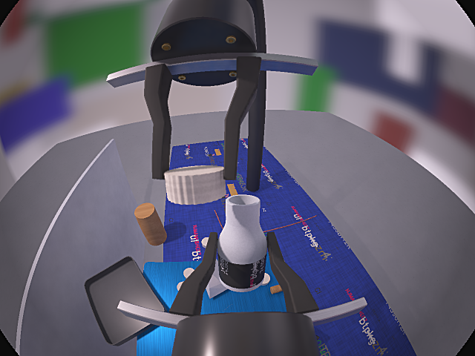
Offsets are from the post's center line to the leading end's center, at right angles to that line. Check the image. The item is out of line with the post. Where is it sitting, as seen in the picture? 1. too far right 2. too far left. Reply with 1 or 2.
2

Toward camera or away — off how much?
26.1 mm toward the camera.

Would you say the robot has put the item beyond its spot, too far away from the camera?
No

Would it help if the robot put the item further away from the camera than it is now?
Yes

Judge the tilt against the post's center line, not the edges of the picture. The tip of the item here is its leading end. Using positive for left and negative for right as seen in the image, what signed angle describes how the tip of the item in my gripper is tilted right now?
-2°

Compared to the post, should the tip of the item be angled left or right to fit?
Left.
